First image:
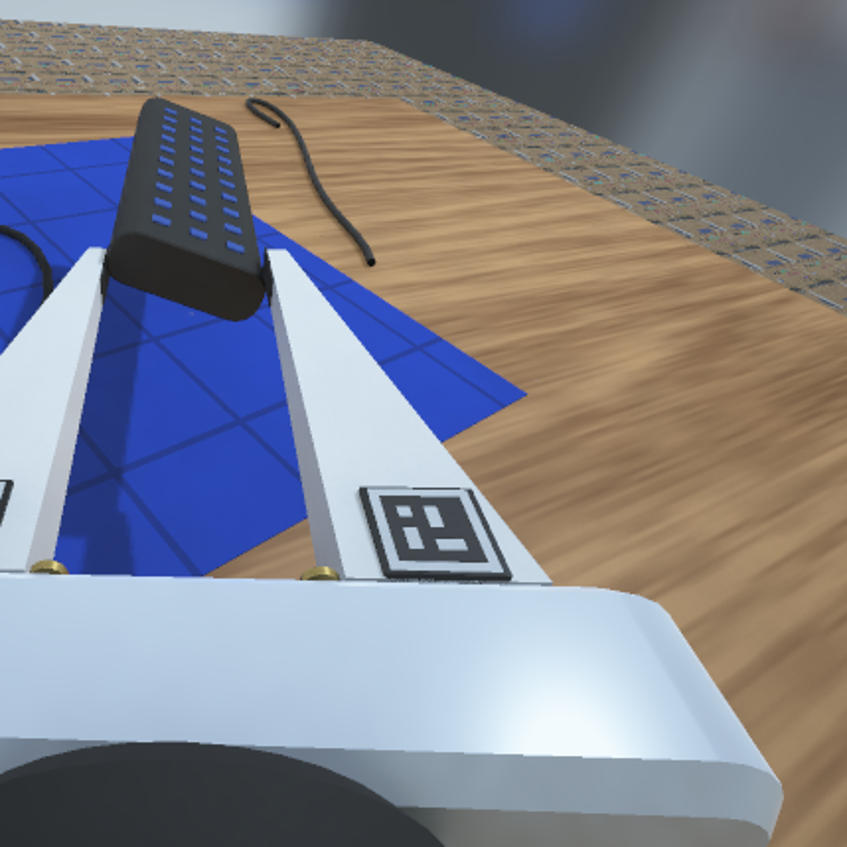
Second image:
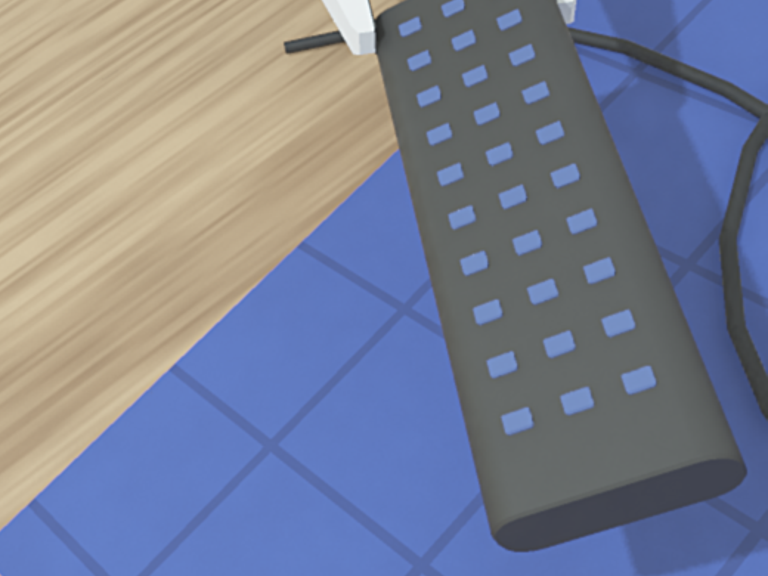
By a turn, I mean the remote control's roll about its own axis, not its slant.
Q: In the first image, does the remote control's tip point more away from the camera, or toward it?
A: Away
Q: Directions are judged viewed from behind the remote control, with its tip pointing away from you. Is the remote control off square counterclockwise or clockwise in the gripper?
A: Clockwise
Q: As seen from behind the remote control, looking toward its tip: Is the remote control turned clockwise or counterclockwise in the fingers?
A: Clockwise
